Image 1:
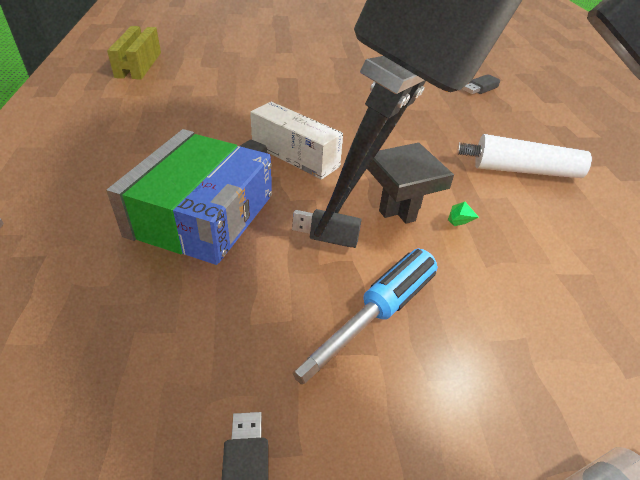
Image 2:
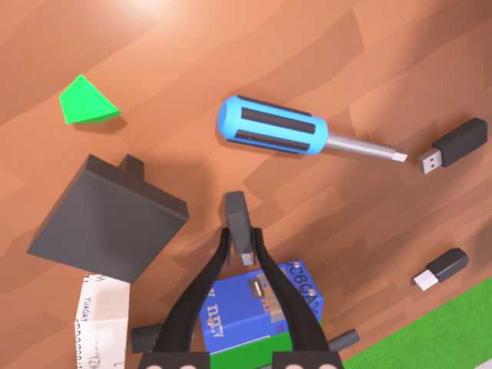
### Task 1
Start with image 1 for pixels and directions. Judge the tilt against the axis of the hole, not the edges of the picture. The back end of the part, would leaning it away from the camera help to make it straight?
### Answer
No

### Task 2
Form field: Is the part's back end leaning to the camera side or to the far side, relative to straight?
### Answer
The back end leans 5° to the far side.

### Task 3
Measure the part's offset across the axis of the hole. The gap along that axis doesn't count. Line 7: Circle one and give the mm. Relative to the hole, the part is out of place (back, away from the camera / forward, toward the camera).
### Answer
Back, away from the camera, 2.9 mm

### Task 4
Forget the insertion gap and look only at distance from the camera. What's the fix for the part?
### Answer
Move it toward the camera.

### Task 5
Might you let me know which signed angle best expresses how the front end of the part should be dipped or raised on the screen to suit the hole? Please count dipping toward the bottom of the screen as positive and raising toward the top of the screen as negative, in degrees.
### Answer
-4°

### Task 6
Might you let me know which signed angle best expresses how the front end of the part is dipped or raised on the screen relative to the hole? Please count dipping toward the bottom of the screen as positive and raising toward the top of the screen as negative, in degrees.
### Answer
+4°

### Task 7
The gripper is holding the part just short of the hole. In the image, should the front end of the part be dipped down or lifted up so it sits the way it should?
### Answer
up

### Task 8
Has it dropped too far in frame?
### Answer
No

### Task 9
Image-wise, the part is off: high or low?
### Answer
High

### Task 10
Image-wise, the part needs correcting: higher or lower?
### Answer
Lower
